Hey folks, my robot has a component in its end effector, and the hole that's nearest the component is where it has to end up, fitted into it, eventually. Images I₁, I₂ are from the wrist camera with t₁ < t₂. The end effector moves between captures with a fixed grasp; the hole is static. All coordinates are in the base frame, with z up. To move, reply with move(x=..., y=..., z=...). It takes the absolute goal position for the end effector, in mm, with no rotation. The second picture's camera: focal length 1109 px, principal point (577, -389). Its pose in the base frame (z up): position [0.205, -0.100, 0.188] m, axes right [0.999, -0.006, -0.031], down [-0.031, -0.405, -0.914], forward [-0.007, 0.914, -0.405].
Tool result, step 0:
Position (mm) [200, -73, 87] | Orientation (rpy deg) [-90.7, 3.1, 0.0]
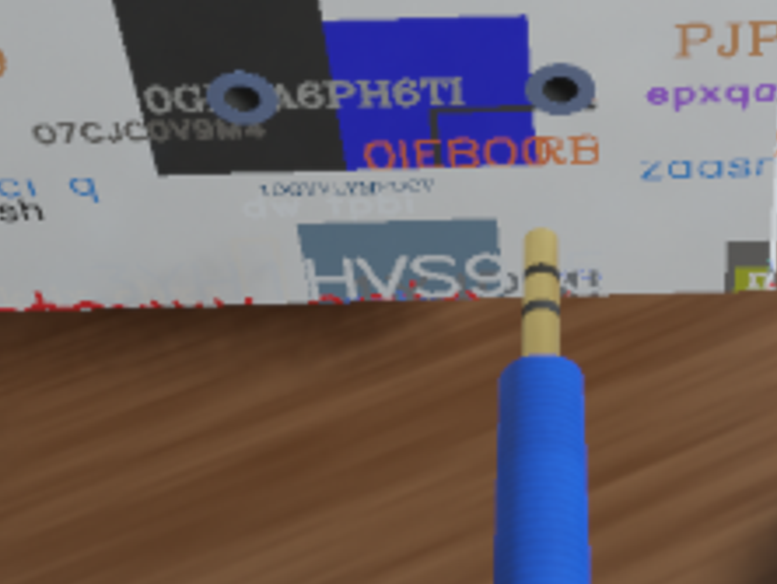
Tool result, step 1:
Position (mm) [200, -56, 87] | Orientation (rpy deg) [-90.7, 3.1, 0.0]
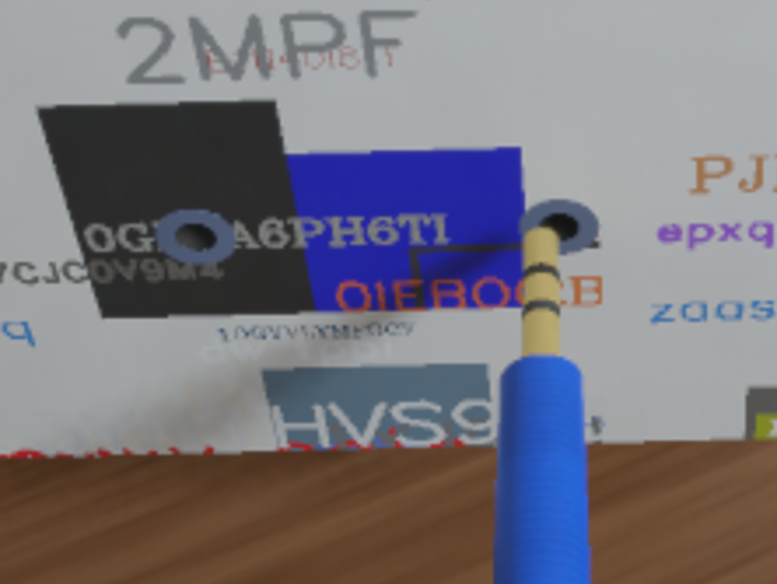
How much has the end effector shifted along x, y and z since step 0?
[0, 17, 0]
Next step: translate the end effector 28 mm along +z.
move(x=200, y=-56, z=115)
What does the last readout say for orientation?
[-90.7, 3.1, 0.0]
